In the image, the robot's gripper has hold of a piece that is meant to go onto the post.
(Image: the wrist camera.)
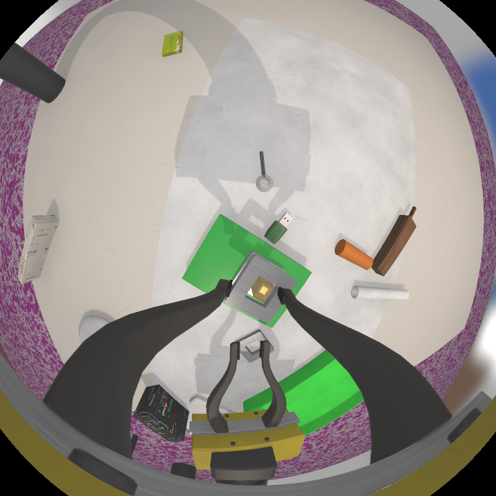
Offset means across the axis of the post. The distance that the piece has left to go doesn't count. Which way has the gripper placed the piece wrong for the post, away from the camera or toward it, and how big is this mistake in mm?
Toward the camera, 7 mm.

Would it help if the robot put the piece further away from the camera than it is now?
Yes

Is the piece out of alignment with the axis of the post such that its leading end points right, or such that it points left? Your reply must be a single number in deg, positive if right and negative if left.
-6

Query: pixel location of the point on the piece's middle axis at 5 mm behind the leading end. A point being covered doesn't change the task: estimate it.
(262, 291)

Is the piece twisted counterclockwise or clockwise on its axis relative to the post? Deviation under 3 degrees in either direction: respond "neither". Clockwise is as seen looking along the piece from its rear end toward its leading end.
neither

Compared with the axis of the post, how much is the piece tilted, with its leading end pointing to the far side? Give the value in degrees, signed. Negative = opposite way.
-4

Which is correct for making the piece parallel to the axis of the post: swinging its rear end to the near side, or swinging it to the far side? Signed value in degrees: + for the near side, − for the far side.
+4

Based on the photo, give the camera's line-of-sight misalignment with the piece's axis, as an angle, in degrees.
26

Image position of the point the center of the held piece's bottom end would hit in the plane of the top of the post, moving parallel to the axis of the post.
(259, 286)

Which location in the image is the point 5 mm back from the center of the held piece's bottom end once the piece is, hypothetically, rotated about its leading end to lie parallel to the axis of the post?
(261, 291)

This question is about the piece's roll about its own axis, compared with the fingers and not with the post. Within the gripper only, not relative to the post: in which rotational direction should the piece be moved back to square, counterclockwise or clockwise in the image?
Counterclockwise

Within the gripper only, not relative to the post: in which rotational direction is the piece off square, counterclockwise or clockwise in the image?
Clockwise

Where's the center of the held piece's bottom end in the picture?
(260, 288)

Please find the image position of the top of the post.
(265, 294)

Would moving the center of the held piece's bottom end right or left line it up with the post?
Right

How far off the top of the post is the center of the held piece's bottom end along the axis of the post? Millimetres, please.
4 mm
